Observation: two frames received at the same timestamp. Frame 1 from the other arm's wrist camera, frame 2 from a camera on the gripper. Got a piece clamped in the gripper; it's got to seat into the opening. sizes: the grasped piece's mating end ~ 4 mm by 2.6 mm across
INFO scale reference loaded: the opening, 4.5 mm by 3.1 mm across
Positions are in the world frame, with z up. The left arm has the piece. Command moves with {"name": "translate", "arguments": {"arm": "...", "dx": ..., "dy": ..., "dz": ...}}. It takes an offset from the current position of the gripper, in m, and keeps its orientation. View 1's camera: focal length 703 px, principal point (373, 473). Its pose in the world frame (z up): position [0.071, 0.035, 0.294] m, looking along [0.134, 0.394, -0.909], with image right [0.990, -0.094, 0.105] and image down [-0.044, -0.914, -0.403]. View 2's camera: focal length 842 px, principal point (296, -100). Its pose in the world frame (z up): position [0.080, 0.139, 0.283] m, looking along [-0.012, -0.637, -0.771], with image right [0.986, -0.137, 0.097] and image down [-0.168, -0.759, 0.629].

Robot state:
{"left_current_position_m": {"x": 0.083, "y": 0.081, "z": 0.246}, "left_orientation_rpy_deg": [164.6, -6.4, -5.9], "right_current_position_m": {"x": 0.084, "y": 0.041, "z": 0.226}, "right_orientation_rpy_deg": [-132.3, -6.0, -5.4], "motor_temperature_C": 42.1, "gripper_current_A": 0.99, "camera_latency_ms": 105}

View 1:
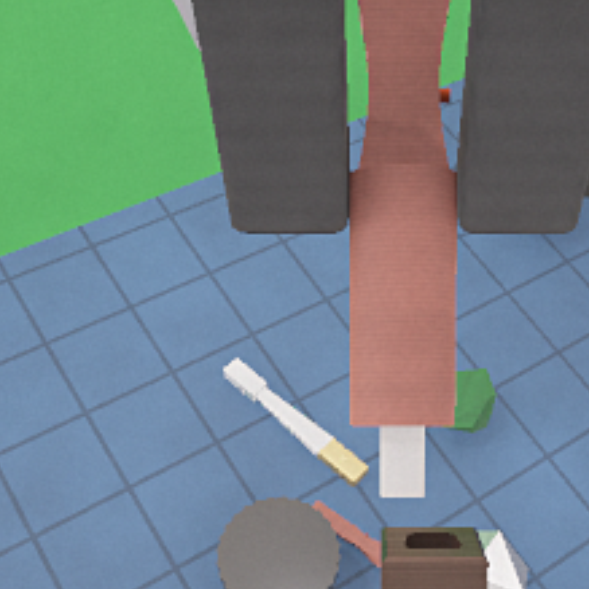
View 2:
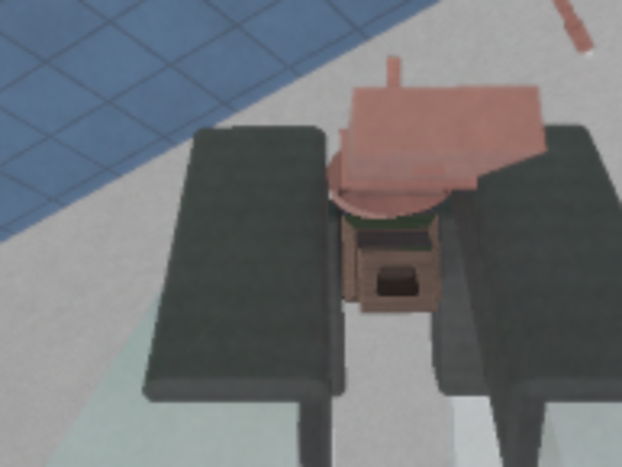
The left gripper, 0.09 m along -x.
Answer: {"name": "translate", "arguments": {"arm": "left", "dx": -0.090, "dy": 0.000, "dz": 0.000}}
